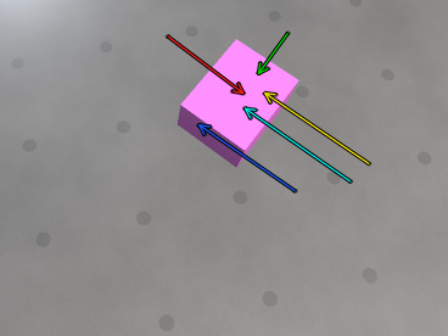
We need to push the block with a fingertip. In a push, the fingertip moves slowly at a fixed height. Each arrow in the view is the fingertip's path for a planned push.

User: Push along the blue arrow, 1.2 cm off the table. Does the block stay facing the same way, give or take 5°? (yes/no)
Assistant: no
